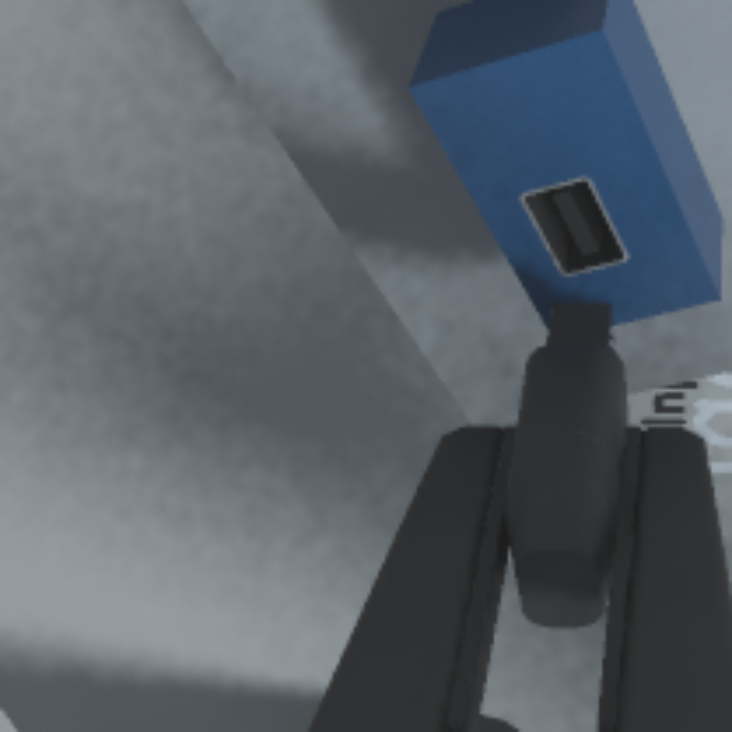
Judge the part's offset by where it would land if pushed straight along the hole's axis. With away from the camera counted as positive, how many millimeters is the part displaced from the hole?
15.5 mm
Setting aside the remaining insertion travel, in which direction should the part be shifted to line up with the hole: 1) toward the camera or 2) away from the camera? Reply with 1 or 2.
1
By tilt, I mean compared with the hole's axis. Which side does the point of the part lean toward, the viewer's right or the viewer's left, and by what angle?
The viewer's left, 2°
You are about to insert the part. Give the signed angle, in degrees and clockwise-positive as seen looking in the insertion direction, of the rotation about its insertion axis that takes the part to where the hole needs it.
-18°
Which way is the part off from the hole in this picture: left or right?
right
